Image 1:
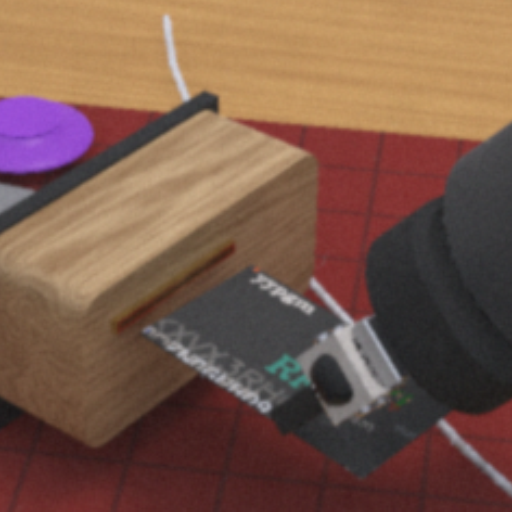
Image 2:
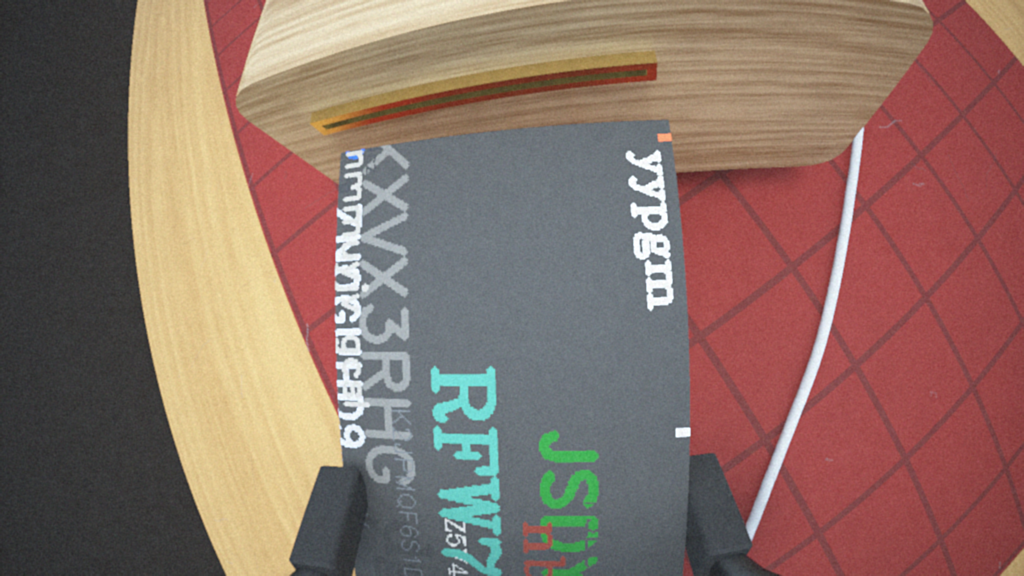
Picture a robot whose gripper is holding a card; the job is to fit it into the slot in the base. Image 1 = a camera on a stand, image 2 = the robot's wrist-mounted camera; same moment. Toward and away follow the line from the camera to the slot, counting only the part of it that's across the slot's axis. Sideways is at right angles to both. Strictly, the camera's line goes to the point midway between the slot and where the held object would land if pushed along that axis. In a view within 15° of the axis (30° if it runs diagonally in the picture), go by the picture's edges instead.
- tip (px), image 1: [196, 298]
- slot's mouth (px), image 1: [177, 286]
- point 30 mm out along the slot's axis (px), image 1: [253, 323]
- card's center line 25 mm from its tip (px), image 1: [258, 336]
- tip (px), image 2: [495, 131]
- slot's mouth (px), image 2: [470, 95]
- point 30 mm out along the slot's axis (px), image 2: [469, 282]
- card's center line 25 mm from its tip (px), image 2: [499, 290]
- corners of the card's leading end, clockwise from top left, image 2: [347, 150], [659, 119], [659, 121], [350, 152]
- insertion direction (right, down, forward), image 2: [-0.03, -0.98, 0.20]
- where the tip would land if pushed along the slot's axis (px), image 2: [494, 103]
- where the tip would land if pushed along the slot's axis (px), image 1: [183, 291]
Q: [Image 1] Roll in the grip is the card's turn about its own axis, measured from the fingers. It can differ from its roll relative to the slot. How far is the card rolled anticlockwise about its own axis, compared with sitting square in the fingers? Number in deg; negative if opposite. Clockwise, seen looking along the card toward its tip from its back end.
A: 10
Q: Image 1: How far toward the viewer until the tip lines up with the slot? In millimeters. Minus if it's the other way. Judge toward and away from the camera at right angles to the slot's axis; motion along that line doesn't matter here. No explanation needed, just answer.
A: 4.6
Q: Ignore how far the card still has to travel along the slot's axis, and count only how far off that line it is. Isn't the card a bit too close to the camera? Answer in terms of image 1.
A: No
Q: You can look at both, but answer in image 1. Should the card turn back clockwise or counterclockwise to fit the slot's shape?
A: counterclockwise
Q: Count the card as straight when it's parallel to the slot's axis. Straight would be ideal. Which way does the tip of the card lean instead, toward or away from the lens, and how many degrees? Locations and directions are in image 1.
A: Toward the lens, 3°
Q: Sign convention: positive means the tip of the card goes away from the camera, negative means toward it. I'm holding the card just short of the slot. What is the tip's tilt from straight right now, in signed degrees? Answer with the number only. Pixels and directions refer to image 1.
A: -3
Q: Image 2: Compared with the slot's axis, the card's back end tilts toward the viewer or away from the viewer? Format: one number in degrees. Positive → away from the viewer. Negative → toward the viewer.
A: 6
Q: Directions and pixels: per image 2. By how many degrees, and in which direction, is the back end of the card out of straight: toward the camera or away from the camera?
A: 6°, away from the camera
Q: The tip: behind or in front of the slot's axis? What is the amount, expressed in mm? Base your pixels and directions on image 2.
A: behind, 2.6 mm
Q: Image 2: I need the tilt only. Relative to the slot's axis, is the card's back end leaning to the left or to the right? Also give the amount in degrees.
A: right, 1 deg
